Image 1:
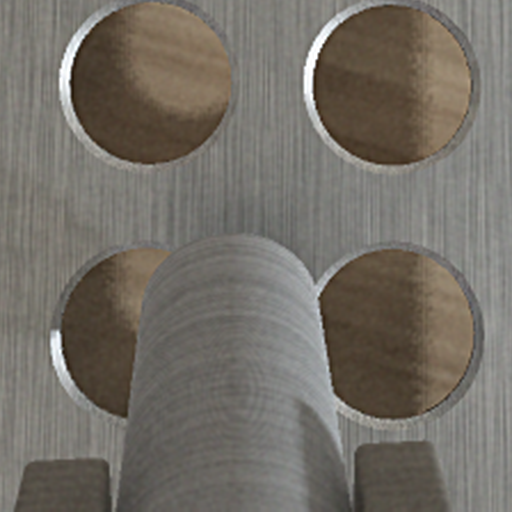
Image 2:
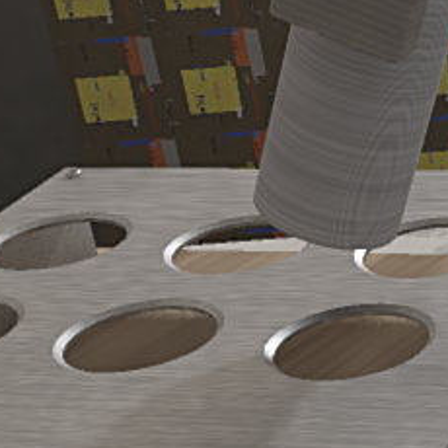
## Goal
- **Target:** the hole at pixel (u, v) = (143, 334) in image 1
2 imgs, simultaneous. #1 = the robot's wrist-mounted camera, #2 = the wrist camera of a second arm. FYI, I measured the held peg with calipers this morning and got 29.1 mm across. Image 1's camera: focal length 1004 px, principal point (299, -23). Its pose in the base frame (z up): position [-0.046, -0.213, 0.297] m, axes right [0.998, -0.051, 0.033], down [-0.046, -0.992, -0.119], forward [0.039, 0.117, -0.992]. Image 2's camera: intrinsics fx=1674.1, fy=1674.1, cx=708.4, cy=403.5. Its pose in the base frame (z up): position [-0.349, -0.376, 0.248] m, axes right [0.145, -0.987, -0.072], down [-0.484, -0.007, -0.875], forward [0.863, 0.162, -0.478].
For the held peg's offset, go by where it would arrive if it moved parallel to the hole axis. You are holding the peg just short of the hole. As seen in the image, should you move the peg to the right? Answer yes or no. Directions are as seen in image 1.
No
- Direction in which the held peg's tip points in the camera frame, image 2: [-0.33, 0.81, 0.48]
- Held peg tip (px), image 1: (230, 311)

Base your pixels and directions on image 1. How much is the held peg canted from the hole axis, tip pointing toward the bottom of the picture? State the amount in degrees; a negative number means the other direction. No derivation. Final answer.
-23

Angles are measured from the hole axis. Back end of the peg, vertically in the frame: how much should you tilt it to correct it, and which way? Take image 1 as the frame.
23°, up
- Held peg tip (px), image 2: (326, 212)

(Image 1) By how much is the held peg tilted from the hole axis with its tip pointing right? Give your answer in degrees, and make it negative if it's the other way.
-3

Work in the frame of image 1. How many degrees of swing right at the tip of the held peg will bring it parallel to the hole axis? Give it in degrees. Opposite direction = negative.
3
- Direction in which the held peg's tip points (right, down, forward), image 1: [-0.08, -0.28, 0.96]
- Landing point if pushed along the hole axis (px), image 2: (344, 303)

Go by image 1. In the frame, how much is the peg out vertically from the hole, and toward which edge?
8.1 mm, toward the top edge

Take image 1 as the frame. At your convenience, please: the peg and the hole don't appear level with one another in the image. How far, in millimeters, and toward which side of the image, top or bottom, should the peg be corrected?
Toward the bottom, 8.1 mm
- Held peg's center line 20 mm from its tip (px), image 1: (231, 393)
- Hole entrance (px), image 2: (350, 340)
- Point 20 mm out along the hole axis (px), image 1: (128, 363)
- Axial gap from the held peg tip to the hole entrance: 20.0 mm
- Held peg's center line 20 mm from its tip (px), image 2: (349, 123)
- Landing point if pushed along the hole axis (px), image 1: (234, 288)
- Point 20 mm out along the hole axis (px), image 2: (332, 246)
